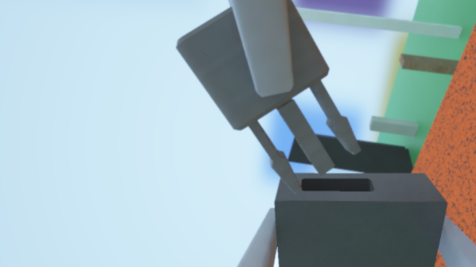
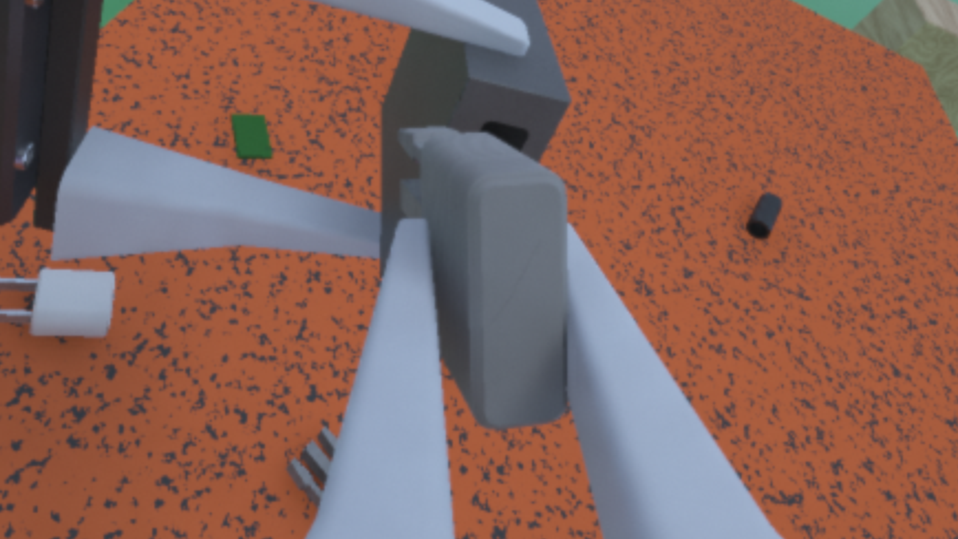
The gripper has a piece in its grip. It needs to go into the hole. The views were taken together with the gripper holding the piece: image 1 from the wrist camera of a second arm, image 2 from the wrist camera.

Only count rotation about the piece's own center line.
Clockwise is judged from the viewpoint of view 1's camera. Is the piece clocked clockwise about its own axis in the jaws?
No

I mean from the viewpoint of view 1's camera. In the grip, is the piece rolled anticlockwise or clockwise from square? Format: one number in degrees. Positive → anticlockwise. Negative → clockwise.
2
